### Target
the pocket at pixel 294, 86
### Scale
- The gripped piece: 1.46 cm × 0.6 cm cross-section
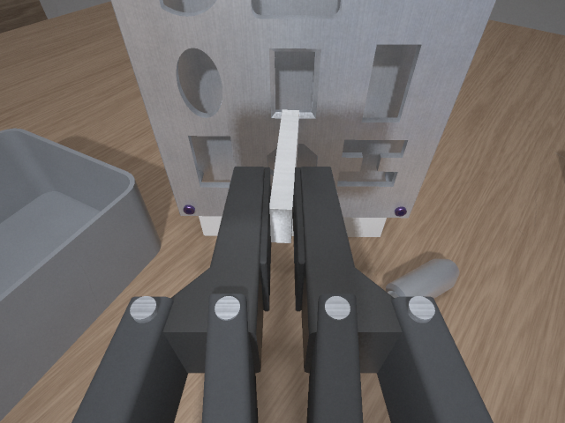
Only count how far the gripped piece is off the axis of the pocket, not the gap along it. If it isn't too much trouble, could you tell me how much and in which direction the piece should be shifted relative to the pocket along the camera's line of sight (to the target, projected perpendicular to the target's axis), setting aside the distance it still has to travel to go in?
15 mm toward the camera
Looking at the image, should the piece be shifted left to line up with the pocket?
No
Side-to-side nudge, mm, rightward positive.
2 mm
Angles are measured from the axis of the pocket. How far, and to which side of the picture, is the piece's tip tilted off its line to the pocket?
3° to the right
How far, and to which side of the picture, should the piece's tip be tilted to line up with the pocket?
3° to the left
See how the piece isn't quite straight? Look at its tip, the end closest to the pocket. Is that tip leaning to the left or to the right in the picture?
Right
